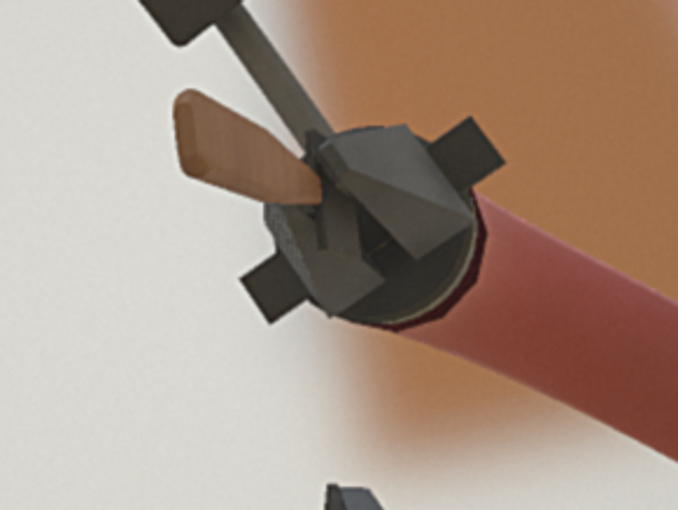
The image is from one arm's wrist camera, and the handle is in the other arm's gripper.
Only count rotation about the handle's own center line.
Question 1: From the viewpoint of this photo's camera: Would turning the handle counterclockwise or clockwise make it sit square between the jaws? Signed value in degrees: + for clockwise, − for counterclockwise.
-27

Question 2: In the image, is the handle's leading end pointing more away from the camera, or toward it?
Toward
